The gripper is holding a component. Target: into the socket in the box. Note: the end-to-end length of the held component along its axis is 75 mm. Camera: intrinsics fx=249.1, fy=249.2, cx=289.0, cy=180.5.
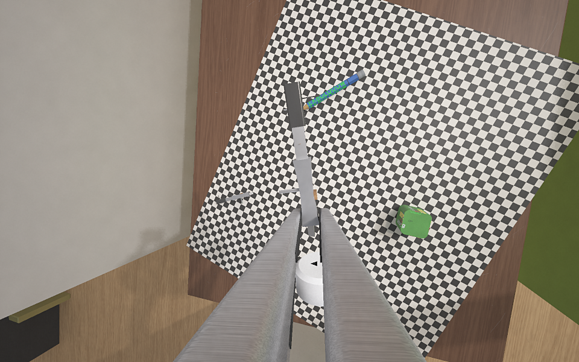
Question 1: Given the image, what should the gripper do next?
Tilt the component's rear end 5.2° right and 5.3° toward the camera, pivoting on its leading end. Shift the component 1.02 cm away from the camera. Then push it straight in.
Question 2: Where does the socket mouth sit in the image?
[314, 263]
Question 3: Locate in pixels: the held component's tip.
[312, 235]
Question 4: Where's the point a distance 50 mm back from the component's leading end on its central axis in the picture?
[299, 137]
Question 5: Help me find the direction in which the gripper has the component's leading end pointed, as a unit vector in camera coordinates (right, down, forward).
[0.15, 0.97, 0.19]
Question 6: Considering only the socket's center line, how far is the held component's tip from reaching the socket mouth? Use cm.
2.37 cm
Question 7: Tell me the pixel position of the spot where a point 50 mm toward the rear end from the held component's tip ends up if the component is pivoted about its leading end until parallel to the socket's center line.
[308, 137]
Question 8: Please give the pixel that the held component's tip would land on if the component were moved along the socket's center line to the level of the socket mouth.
[314, 275]
